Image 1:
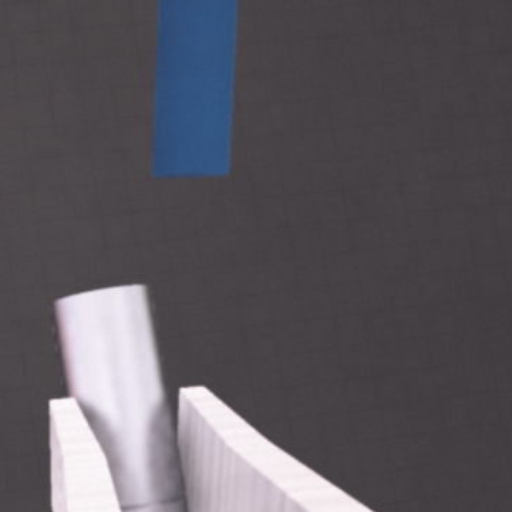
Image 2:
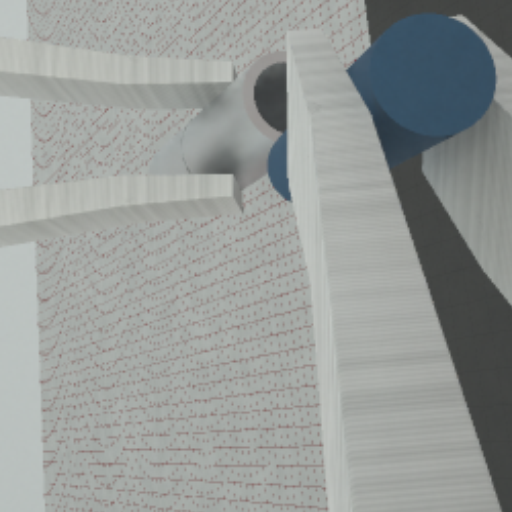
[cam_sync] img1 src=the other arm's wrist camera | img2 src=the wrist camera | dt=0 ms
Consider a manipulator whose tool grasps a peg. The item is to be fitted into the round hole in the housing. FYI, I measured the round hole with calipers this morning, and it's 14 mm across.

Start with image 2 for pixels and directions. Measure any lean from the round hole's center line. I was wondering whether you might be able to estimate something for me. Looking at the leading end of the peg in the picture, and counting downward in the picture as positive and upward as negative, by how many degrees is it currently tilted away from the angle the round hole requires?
-7°
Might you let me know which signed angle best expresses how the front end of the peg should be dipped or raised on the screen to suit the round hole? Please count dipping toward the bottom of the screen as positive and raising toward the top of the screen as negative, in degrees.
+7°
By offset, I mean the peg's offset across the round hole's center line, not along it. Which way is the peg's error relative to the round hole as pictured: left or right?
Left
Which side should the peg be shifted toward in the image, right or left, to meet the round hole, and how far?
Right, 5.8 mm
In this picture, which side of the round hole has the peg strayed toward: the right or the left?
It has strayed toward the left.
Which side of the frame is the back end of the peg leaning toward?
Left
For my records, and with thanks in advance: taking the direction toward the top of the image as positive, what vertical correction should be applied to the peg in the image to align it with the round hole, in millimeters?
+17.7 mm
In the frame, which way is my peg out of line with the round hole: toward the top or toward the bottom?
bottom
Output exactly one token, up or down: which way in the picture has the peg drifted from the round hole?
down
